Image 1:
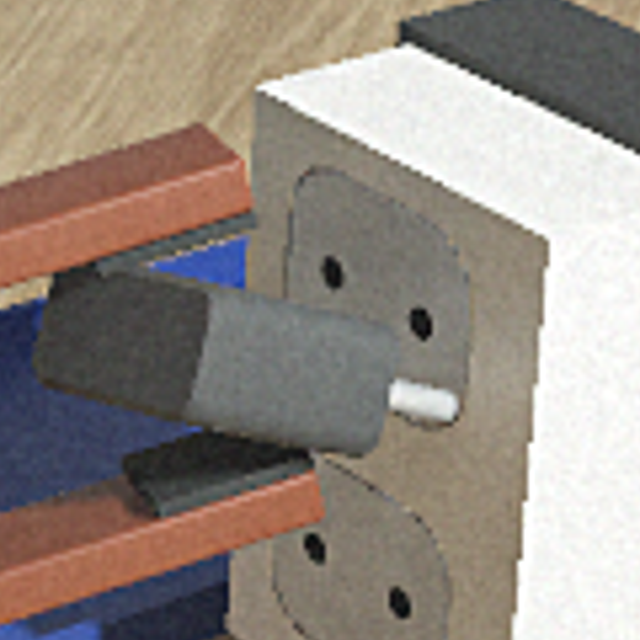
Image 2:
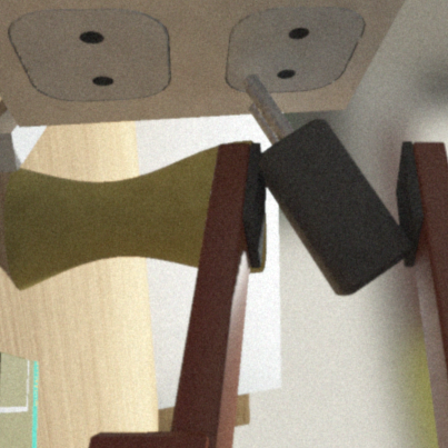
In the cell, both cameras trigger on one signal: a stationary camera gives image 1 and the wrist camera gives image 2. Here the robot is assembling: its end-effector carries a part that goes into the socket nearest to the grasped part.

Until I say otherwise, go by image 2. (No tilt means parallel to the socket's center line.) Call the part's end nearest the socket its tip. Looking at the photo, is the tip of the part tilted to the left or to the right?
To the left.
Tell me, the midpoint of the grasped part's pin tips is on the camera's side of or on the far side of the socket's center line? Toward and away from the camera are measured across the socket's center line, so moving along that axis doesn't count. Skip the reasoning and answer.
far side
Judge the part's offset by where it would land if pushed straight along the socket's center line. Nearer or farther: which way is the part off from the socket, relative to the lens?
Farther
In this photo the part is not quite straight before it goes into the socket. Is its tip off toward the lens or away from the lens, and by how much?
Toward the lens, 6.8°
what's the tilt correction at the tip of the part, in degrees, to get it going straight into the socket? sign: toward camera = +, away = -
-6.8°
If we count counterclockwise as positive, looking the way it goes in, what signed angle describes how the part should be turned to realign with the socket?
-12.4°
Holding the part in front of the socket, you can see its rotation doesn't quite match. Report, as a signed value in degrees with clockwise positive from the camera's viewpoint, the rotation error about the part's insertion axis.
-12.4 degrees
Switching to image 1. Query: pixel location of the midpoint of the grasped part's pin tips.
[395, 394]
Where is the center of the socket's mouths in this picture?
[376, 298]
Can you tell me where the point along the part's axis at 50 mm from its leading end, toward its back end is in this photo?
[145, 340]
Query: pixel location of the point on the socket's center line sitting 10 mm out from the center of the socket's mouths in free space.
[320, 315]
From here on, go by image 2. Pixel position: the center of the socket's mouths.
[292, 55]
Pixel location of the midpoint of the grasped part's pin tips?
[251, 92]
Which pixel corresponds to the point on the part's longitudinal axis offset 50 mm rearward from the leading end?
[362, 259]
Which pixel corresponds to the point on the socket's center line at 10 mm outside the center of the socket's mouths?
[298, 90]
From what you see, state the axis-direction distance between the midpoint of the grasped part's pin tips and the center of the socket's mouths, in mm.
4.5 mm
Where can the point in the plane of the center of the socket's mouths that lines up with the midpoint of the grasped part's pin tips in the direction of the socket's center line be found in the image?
[249, 77]
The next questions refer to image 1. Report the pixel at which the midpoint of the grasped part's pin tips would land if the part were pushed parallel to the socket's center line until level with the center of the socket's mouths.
[419, 386]
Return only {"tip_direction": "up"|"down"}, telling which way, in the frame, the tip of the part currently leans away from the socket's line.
{"tip_direction": "down"}
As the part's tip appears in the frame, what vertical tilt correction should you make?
Tip tilted up
